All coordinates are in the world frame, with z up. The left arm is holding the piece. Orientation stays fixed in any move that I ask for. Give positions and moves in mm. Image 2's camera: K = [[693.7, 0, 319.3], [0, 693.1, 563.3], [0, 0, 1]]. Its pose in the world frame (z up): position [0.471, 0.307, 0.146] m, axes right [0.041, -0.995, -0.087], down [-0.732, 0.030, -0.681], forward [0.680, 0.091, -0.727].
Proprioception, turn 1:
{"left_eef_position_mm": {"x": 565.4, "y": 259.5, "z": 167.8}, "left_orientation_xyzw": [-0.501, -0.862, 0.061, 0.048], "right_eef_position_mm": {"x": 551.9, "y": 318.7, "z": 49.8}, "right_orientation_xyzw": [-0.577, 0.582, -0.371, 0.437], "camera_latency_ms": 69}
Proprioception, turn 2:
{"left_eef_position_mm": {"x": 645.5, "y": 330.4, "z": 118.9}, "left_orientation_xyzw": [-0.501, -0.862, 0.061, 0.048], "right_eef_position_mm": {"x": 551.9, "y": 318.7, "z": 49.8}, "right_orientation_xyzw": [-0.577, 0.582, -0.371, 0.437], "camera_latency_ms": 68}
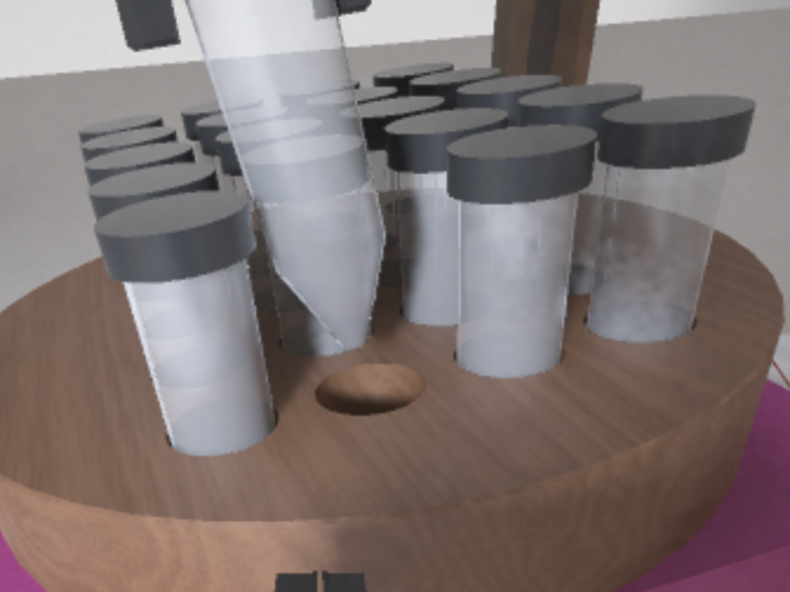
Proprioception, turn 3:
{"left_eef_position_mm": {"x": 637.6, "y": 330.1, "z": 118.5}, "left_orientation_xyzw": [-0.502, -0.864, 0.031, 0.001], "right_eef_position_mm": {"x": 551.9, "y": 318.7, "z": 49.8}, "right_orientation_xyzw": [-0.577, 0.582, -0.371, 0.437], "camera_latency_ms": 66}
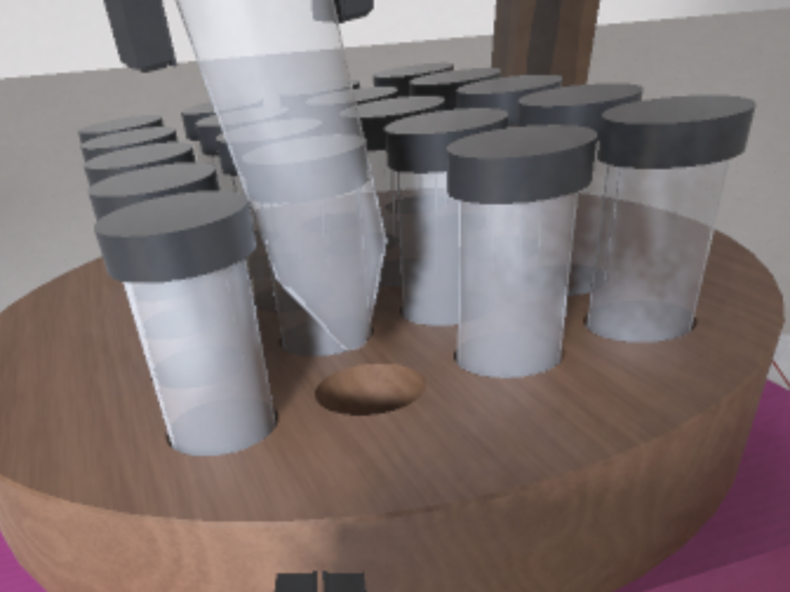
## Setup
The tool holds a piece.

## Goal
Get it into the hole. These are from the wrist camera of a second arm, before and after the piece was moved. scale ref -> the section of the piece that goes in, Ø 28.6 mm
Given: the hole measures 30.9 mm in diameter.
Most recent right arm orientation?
[-0.577, 0.582, -0.371, 0.437]

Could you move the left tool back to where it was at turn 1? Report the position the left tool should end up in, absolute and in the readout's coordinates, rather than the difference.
{"x": 565.4, "y": 259.5, "z": 167.8}
